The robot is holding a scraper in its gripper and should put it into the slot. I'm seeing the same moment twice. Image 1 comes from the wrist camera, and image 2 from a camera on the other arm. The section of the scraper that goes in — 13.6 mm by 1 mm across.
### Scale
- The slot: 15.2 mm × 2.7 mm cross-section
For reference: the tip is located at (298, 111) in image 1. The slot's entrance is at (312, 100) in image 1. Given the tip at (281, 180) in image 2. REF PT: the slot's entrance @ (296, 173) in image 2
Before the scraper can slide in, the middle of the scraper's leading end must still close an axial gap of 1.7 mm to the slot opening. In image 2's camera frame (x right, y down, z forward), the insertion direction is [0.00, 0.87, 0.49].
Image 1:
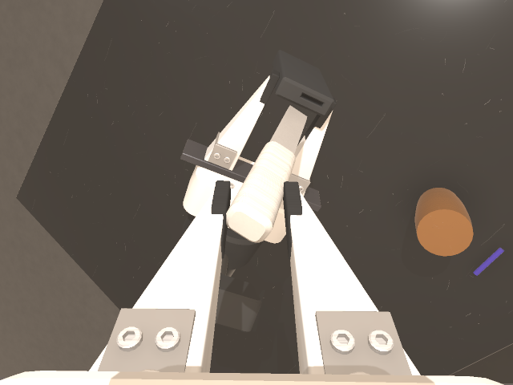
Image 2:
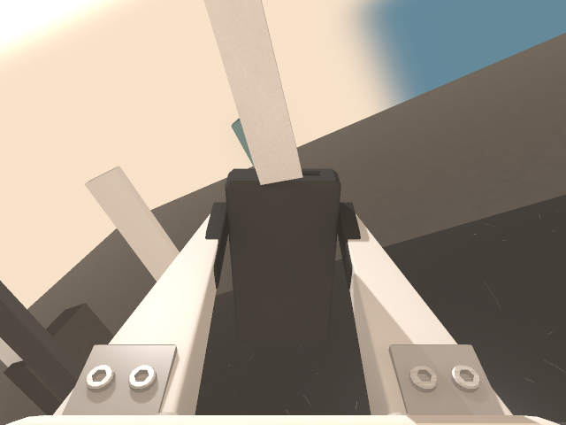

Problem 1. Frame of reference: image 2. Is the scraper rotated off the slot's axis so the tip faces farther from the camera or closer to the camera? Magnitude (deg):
farther, 1 deg
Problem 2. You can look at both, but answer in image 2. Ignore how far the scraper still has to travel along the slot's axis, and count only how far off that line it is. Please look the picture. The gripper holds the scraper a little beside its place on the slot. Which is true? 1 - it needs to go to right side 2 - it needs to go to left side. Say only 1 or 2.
1
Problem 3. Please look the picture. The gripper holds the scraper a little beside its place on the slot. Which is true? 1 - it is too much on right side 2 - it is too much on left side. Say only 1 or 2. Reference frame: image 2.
2
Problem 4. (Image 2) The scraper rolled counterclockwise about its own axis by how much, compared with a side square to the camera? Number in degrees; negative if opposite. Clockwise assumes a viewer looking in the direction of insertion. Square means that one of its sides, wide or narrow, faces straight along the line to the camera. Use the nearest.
-12
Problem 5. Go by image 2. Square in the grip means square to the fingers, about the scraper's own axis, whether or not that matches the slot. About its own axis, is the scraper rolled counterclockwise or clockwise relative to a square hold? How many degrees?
clockwise, 30 deg
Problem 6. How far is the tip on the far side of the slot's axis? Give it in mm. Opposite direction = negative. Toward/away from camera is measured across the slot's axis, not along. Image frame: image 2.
-9.6
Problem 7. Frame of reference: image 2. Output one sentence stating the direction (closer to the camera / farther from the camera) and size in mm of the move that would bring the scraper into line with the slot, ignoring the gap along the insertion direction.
Move it 9.6 mm farther from the camera.
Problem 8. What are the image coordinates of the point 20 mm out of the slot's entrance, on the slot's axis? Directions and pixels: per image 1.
(316, 112)
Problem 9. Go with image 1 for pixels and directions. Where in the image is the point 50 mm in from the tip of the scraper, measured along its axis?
(285, 139)
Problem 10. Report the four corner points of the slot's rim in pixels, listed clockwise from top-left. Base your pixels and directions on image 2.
(273, 171), (319, 171), (320, 175), (273, 175)
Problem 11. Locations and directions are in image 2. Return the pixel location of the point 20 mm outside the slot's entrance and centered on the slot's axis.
(297, 112)
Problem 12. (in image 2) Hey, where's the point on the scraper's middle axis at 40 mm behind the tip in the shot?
(244, 42)
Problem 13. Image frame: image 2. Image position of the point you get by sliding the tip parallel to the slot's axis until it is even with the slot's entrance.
(281, 185)
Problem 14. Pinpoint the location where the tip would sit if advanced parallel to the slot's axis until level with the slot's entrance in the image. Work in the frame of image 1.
(298, 110)
